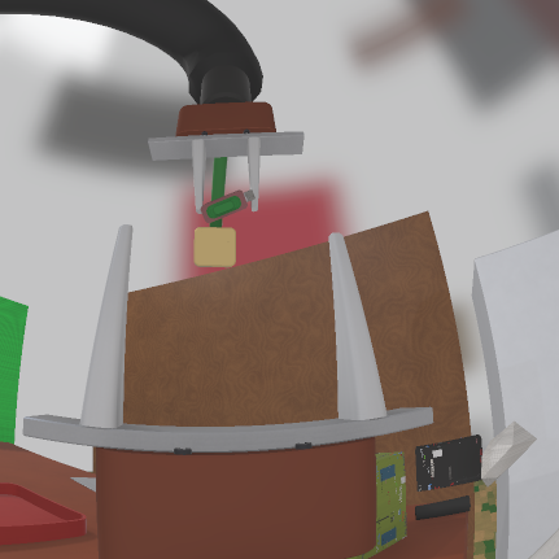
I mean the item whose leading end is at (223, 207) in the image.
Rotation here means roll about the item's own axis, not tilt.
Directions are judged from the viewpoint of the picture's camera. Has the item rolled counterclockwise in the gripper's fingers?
Yes
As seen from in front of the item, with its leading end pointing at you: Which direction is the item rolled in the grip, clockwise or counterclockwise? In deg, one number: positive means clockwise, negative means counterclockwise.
-20
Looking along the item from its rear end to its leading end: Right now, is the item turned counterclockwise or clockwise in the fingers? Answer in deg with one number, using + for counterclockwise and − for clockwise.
-20
